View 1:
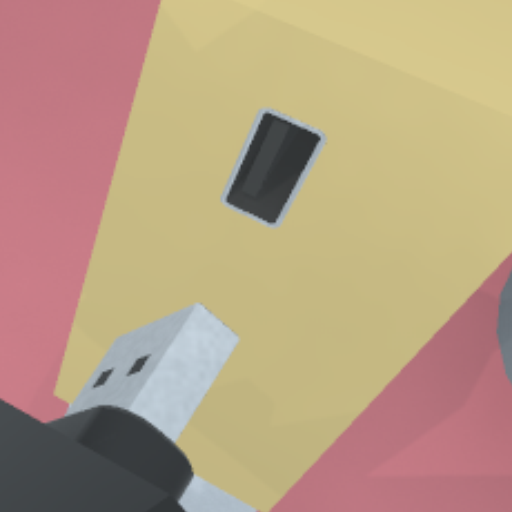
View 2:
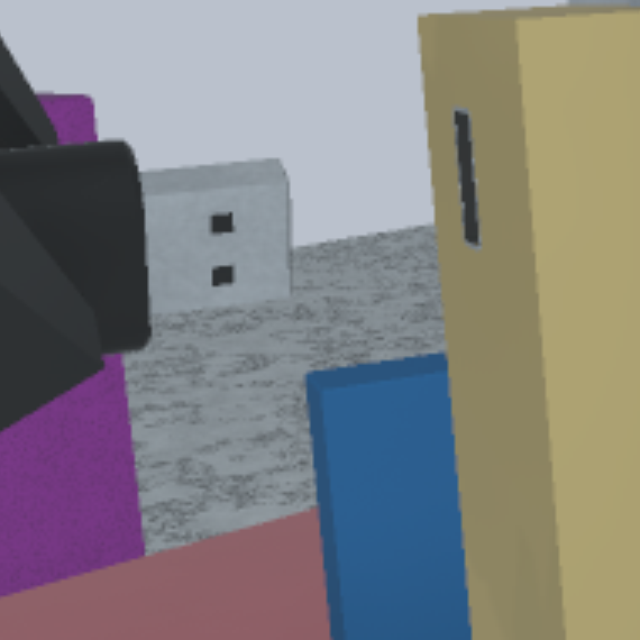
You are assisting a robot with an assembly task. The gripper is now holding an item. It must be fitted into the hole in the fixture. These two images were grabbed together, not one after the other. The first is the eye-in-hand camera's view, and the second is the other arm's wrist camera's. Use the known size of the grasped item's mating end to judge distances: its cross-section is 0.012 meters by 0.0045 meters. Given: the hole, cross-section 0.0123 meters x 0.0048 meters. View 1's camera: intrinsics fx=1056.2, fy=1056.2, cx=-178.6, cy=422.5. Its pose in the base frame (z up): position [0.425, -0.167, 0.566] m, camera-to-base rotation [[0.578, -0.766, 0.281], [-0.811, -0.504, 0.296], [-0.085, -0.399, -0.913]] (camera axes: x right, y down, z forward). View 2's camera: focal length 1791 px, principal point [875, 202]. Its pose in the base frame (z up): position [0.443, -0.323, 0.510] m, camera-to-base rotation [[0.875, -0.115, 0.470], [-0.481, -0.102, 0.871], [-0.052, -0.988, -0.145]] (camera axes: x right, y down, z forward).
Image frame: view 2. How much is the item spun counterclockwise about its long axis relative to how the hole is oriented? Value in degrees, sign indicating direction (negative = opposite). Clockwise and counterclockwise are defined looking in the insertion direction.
-25

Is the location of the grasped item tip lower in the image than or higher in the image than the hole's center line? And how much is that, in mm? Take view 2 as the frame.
lower, 2.6 mm

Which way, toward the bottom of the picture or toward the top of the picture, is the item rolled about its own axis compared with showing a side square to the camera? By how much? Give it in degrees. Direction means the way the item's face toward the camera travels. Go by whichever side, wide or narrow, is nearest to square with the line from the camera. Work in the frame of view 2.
down, 33°

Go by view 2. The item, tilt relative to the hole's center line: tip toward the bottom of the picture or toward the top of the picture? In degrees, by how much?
0°

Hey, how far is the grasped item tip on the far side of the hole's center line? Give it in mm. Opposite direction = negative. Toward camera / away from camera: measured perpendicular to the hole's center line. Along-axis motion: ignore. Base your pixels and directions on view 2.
-0.4

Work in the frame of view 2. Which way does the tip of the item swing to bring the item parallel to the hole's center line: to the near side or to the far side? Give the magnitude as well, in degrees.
0°
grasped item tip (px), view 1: [175, 336]
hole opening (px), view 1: [269, 171]
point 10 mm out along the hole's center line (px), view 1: [213, 257]
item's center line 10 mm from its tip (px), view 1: [114, 431]
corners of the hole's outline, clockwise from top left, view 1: [265, 110], [322, 135], [274, 225], [224, 201]
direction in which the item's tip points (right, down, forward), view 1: [0.58, -0.77, 0.28]
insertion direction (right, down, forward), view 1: [0.58, -0.77, 0.28]
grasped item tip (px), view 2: [285, 228]
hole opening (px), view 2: [467, 178]
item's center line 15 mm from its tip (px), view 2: [101, 249]
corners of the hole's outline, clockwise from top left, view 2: [454, 110], [468, 113], [480, 246], [465, 240]
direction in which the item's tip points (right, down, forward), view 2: [0.88, -0.11, 0.47]
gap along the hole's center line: 16.6 mm
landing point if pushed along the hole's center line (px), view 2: [471, 206]
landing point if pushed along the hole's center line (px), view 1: [269, 192]
